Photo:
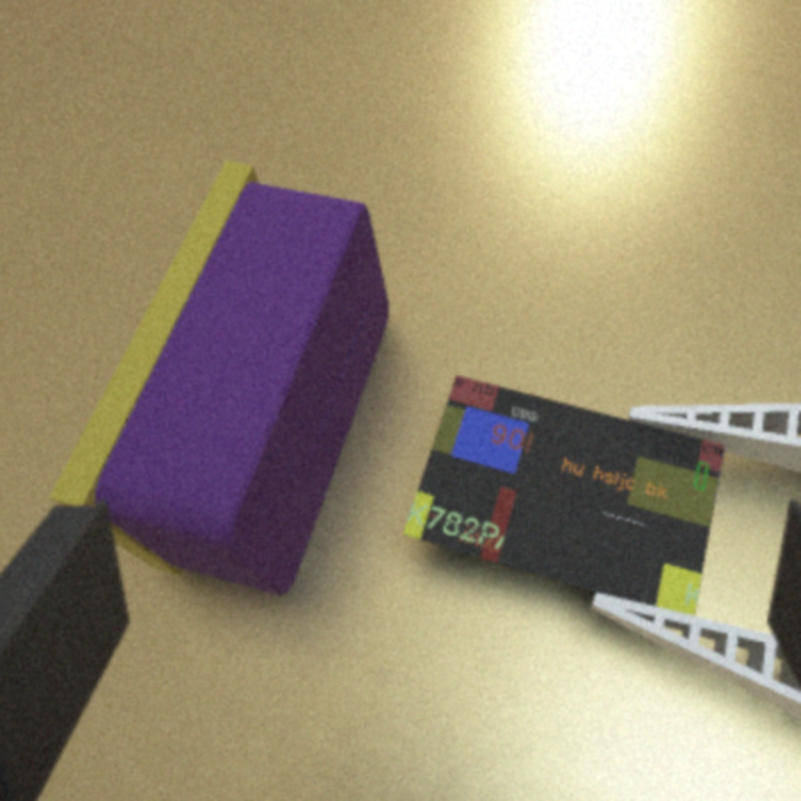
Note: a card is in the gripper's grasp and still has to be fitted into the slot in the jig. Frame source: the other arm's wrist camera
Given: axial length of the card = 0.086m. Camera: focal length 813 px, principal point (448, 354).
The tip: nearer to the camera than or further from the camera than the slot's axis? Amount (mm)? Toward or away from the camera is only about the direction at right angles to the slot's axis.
Unclear from this view: somewhere between 10.0 mm nearer and 1.0 mm further. A closer look or another angle would help.
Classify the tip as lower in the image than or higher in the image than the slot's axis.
Lower
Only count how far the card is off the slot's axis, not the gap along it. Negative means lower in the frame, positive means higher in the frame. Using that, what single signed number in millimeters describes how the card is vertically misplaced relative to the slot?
-15.4 mm
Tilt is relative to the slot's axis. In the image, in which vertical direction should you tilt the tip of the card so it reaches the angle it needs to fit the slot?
Down
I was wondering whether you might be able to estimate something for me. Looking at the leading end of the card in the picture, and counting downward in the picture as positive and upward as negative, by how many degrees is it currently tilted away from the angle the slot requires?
-2.2°
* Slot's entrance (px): (340, 379)
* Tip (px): (430, 451)
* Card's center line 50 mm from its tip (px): (588, 495)
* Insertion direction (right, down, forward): [-0.96, -0.21, 0.17]
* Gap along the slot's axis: 34.0 mm
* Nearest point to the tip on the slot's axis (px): (442, 402)
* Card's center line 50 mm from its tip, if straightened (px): (590, 489)
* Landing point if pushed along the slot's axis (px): (328, 426)
